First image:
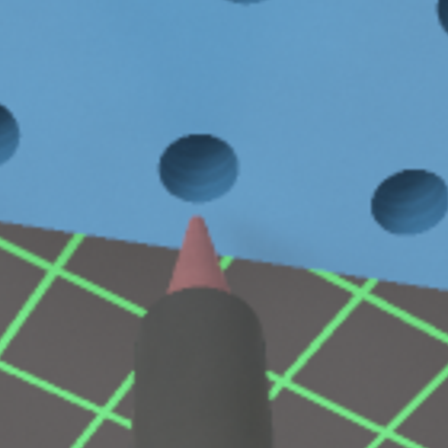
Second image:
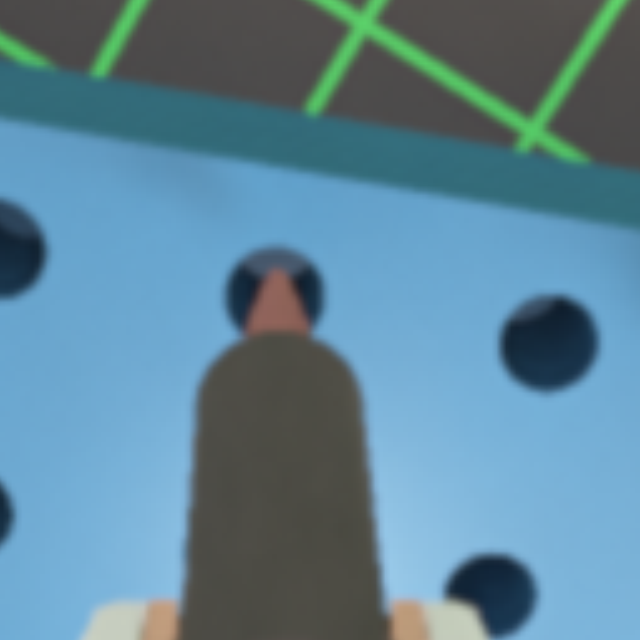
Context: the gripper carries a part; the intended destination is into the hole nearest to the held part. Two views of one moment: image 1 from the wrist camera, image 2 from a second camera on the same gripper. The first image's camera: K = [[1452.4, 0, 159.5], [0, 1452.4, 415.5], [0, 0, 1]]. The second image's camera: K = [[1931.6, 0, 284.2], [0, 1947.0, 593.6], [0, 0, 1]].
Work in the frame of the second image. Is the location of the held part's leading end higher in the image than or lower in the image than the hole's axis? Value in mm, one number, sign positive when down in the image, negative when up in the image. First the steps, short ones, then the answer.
Tip at (277, 278), hole at (275, 297)
Gap along the axis ≈ 6.2 mm
Pushed straight in, it lands at (277, 261)
Its miss has a component of 35.5 px up in the image
Scale that way ≈ 10.85 px/mm
Offset = 35.5 / 10.85 = 3.3 mm
So: -3.3
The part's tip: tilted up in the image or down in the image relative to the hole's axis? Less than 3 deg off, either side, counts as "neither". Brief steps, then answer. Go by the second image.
Tip at (277, 278)
50 mm back along its center line: (282, 563)
If it were straight, that would be at (274, 474)
The difference has a component of 92.1 px down in the image
At about 14.49 px/mm, that's 92.1 / 14.49 = 6.4 mm
Its rear end leans asin(6.4 / 50) = 7° that way, so its tip points up in the image
So: Up
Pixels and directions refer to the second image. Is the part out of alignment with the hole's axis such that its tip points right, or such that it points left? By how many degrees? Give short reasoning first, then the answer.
Tip at (277, 278)
50 mm back along its center line: (282, 563)
If it were straight, that would be at (274, 474)
The difference has a component of 8.0 px right
At about 15.41 px/mm, that's 8.0 / 15.41 = 0.5 mm
Its rear end leans asin(0.5 / 50) = 1° that way, so its tip points left
So: Left, 1 deg
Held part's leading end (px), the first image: (197, 222)
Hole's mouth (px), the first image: (198, 168)
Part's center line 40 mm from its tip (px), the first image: (201, 419)
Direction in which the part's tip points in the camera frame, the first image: [0.01, -0.57, 0.82]
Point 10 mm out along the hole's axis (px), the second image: (274, 327)
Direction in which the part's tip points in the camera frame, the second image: [-0.01, -0.51, 0.86]
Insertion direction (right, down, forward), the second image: [0.00, -0.40, 0.92]
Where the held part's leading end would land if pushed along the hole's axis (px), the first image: (196, 192)
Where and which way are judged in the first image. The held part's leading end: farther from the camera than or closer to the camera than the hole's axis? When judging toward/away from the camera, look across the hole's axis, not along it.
Farther
